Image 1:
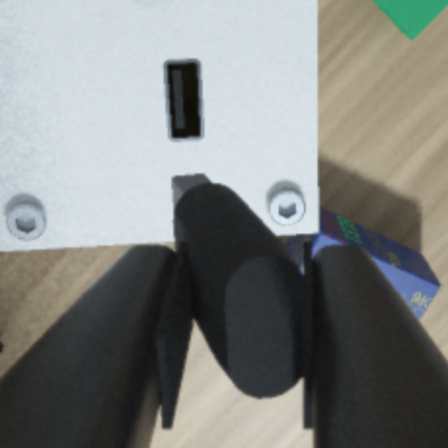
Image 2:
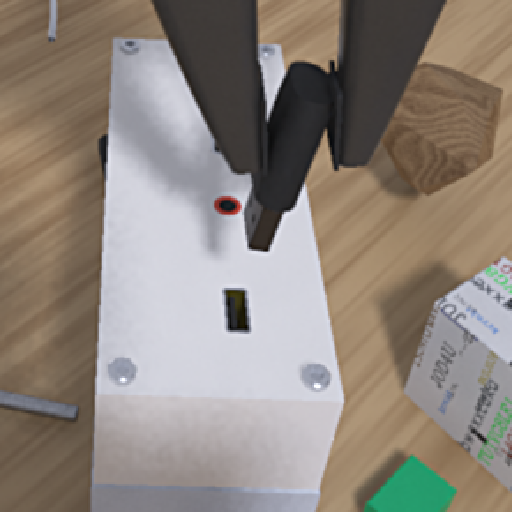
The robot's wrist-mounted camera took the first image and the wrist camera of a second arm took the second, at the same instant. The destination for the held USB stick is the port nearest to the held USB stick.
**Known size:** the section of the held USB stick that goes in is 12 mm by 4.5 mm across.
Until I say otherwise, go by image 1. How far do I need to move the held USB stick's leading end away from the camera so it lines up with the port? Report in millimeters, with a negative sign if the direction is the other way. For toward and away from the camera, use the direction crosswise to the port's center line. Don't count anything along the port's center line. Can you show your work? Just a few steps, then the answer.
Image 1: leading end at [190, 218], port at [184, 100]
Image 2: leading end at [255, 232], port at [236, 310]
Let g be the gap along the axis, d the offset away from image 1's camera, and s the offset to the right in image 1
s ≈ -0.2 mm
In image 1 it looks 15.3 mm out along the axis: 0.25 g + 0.97 d = 15.3
In image 2 it looks 16.3 mm out along the axis: 0.65 g - 0.75 d + 0.15 s = 16.3
Solving: g = 33.4 mm, d = 7.2 mm
Answer: -7.2
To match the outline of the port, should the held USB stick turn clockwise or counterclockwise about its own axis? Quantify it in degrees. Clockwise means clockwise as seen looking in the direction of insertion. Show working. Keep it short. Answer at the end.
Across its leading end, its midline runs from [173, 220] to [207, 216]
Matched to the port, that would run from [173, 220] to [207, 216]
So it's rolled about 0°
Answer: 0 degrees
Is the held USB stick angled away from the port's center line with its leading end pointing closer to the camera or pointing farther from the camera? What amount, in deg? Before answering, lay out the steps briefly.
Leading end at [190, 218]
30 mm back along its center line: [246, 298]
If it were straight, that would be at [197, 325]
The difference has a component of 20.7 px closer to the camera
At about 8.66 px/mm, that's 20.7 / 8.66 = 2.4 mm
Its tail end leans asin(2.4 / 30) = 5° that way, so its leading end points farther from the camera
Answer: 5 degrees farther
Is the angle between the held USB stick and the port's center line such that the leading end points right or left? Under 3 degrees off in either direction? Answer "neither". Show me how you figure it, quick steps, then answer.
Leading end at [190, 218]
30 mm back along its center line: [246, 298]
If it were straight, that would be at [197, 325]
The difference has a component of 50.6 px right
At about 9.76 px/mm, that's 50.6 / 9.76 = 5.2 mm
Its tail end leans asin(5.2 / 30) = 10° that way, so its leading end points left
Answer: left
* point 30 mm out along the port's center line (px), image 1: [188, 158]
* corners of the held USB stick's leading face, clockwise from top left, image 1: [170, 175], [205, 172], [210, 259], [176, 263]
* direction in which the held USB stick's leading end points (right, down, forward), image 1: [-0.31, -0.29, 0.91]
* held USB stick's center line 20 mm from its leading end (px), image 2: [283, 157]
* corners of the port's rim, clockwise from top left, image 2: [225, 289], [245, 290], [249, 331], [228, 330]
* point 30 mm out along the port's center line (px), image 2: [251, 219]
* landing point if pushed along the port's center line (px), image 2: [238, 334]
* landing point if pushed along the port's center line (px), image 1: [185, 143]
